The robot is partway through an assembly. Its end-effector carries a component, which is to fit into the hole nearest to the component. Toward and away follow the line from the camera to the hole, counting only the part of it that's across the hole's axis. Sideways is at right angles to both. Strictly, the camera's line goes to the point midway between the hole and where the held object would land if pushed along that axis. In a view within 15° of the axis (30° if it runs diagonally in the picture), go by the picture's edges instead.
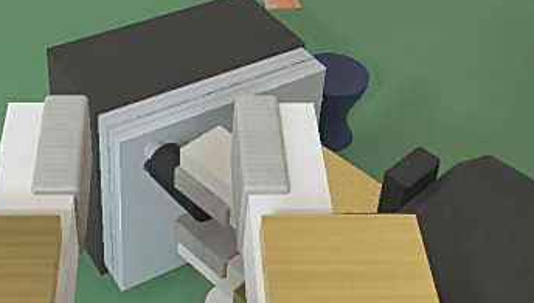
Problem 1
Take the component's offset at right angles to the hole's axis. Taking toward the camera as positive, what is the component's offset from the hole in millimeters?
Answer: 6.6 mm

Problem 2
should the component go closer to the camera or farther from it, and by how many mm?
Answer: farther from the camera, 6.6 mm

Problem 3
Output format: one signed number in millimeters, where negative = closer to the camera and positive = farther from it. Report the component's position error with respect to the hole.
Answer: -6.6

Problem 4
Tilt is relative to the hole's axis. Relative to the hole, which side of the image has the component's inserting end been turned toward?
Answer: Left

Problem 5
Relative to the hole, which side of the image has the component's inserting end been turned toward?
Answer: Left

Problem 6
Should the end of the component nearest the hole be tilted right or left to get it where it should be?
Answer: right
